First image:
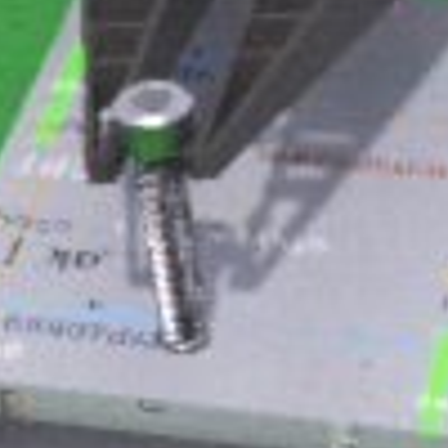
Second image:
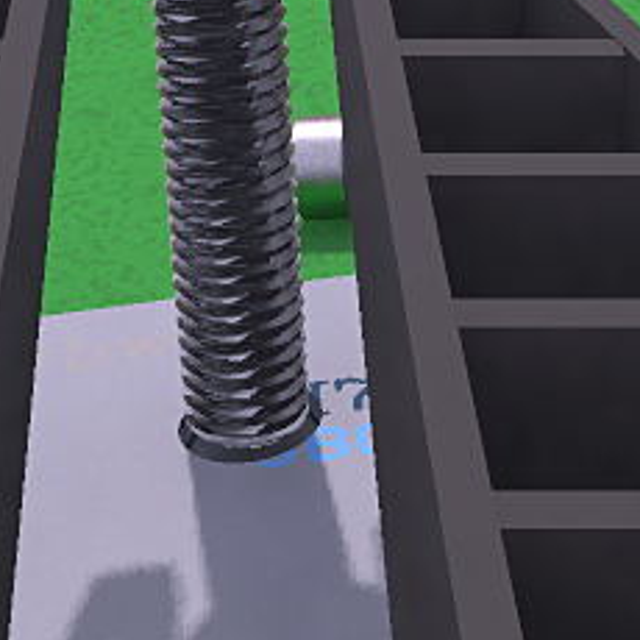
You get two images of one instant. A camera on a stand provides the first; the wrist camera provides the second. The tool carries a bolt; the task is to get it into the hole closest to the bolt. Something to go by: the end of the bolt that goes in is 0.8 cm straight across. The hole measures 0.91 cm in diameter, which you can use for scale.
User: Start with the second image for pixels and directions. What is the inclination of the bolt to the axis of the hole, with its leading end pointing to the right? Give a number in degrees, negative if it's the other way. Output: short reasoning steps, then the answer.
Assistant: Leading end at (247, 415)
20 mm back along its center line: (226, 120)
If it were straight, that would be at (195, 123)
The difference has a component of 31.4 px to the right
At about 16.84 px/mm, that's 31.4 / 16.84 = 1.9 mm
Its back end leans asin(1.9 / 20) = 5° that way, so its leading end points to the left
=> -5
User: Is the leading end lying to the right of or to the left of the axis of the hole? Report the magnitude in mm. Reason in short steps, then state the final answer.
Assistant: Leading end at (247, 415), hole at (250, 420)
Gap along the axis ≈ 0.5 mm
Pushed straight in, it lands at (248, 421)
Its miss has a component of 1.9 px to the left
Scale that way ≈ 16.1 px/mm
Offset = 1.9 / 16.1 = 0.1 mm
=> Left, 0.1 mm
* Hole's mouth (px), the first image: (183, 336)
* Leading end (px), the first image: (184, 334)
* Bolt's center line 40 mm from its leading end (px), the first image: (154, 125)
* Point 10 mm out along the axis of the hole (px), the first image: (182, 286)
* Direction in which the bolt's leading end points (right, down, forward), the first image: [0.11, 0.84, 0.52]
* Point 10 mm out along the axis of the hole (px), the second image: (225, 278)
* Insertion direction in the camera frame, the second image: [0.16, 0.94, 0.30]
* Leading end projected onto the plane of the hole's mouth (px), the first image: (184, 336)
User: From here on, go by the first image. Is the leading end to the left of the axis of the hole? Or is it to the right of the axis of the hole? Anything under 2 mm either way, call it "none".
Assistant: none
